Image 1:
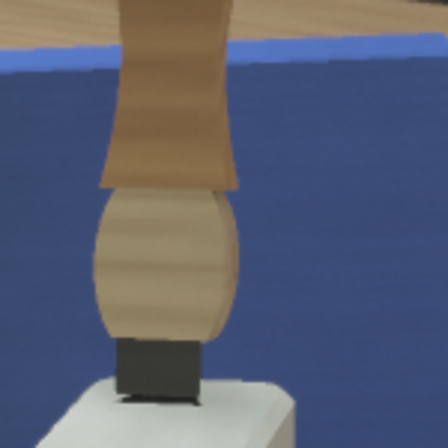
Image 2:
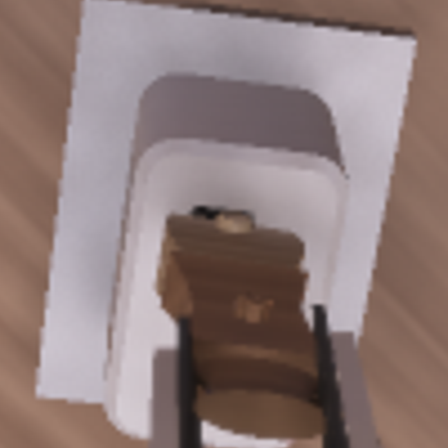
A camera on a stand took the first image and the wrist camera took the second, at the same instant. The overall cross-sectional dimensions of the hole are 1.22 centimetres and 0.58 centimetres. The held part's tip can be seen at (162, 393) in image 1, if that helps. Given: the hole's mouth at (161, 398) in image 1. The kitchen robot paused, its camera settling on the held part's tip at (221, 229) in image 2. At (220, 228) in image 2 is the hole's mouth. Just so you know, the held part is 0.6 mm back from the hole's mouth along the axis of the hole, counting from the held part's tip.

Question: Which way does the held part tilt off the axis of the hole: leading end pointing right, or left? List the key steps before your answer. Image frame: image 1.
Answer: Leading end at (162, 393)
50 mm back along its center line: (174, 19)
If it were straight, that would be at (157, 24)
The difference has a component of 17.1 px right
At about 7.7 px/mm, that's 17.1 / 7.7 = 2.2 mm
Its rear end leans asin(2.2 / 50) = 3° that way, so its leading end points left
So: left
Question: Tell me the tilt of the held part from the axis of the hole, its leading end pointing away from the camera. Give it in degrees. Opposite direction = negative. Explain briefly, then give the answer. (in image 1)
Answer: If it were straight, the held part would be seen about 75° from end-on
It's seen about 84° from end-on
Its rear end leans 84 - 75 = 9° farther from the camera, so its leading end points closer to the camera
So: -9
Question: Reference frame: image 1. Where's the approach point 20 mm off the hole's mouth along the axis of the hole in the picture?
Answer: (159, 253)
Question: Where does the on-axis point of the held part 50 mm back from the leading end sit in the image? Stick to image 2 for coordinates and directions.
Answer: (247, 347)
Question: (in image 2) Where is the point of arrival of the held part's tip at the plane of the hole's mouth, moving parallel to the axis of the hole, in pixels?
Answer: (221, 227)
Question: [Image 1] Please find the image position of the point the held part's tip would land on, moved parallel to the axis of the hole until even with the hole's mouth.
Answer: (162, 398)
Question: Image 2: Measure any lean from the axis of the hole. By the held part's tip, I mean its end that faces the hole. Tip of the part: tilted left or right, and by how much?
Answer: Left by 2°
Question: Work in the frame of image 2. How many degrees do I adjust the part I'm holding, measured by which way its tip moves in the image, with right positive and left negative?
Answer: 2°
